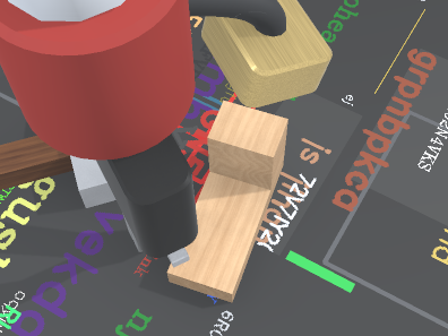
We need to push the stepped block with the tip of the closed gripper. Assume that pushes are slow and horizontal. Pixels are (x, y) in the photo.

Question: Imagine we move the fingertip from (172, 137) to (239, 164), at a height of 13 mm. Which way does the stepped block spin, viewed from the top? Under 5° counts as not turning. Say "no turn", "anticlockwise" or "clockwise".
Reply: clockwise
